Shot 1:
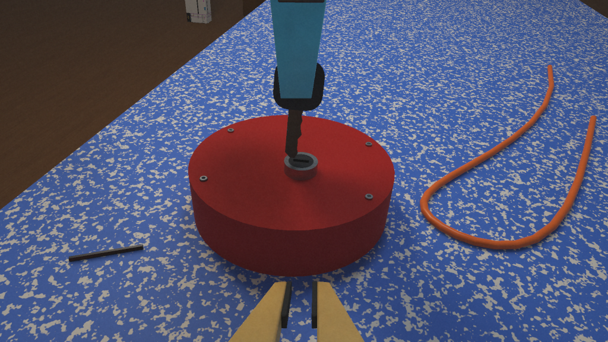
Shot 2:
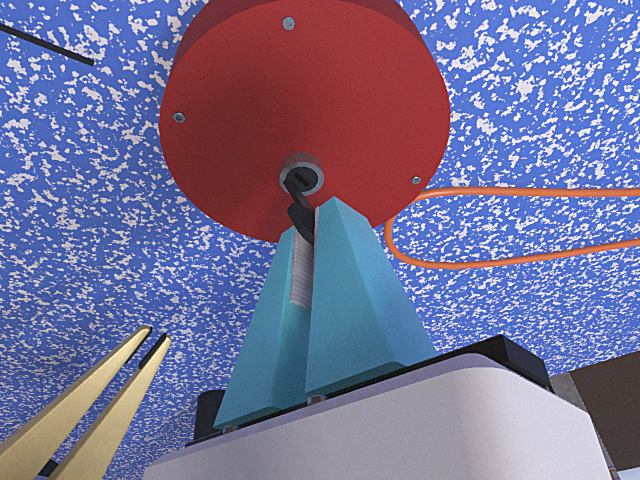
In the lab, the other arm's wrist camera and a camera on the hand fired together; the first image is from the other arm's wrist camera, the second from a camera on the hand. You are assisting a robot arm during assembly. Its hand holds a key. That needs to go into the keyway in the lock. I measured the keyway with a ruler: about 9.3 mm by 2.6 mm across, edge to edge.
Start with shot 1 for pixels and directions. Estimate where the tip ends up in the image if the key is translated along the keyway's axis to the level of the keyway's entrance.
[292, 162]
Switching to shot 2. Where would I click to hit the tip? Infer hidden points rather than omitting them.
[289, 182]
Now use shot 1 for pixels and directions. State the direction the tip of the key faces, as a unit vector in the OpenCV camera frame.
[-0.10, 0.96, 0.26]
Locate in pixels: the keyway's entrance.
[301, 160]
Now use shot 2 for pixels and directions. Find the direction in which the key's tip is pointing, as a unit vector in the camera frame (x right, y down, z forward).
[-0.35, -0.56, 0.76]
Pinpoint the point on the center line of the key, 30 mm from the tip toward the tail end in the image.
[312, 217]
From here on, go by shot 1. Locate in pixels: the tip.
[292, 157]
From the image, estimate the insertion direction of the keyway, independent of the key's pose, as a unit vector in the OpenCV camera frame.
[-0.04, 0.82, 0.57]
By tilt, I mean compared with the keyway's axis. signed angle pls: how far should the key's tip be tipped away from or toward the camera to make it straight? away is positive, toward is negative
+19°
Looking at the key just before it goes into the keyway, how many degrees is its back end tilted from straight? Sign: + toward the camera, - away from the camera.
-19°
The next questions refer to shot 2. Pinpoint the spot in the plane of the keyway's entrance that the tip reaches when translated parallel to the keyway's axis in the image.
[289, 176]
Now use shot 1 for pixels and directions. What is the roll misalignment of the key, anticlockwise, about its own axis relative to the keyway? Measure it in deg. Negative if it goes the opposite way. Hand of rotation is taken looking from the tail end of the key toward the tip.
10
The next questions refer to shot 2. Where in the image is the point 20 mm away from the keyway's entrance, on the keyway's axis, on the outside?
[304, 210]
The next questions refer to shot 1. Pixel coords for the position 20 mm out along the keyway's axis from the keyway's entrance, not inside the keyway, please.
[302, 131]
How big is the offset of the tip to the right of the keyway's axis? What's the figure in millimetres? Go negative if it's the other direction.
-5.2
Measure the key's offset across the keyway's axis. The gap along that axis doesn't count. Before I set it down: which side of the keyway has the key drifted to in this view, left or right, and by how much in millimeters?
Left, 5.2 millimeters
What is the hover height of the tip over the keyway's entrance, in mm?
3.7 mm
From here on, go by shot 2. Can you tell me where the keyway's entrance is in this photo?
[301, 179]
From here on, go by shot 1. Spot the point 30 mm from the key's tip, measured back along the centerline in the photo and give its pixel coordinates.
[296, 105]
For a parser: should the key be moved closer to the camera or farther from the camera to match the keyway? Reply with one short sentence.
It should be moved farther from the camera.
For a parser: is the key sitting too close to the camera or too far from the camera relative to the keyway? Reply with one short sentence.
It is too close to the camera.
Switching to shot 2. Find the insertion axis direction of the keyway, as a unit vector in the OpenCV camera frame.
[-0.08, -0.74, 0.67]
